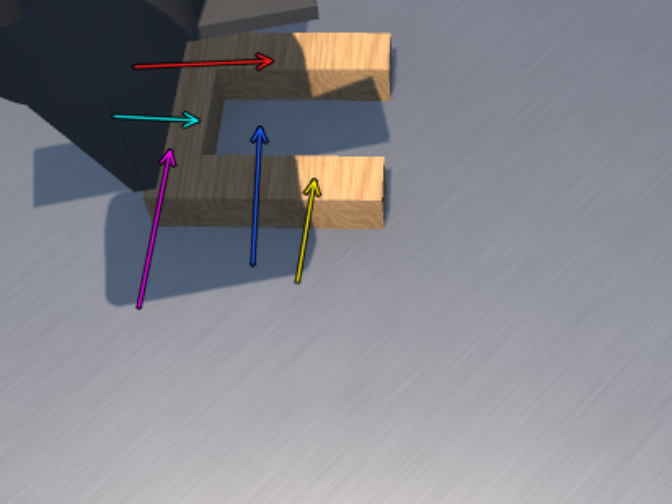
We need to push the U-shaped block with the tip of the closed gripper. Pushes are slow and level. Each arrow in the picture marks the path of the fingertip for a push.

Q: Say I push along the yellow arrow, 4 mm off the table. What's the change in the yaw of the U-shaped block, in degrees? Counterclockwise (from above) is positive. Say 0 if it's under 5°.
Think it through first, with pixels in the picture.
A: The push goes from [297, 281] to [314, 181].
In the picture, it goes mostly up.
The center of mass is at [259, 126]. Projected to the push's height, it's at [261, 135].
The push's line passes right of the center of mass.
Pushing up, right of the center of mass, turns it counterclockwise.
Answer: 16
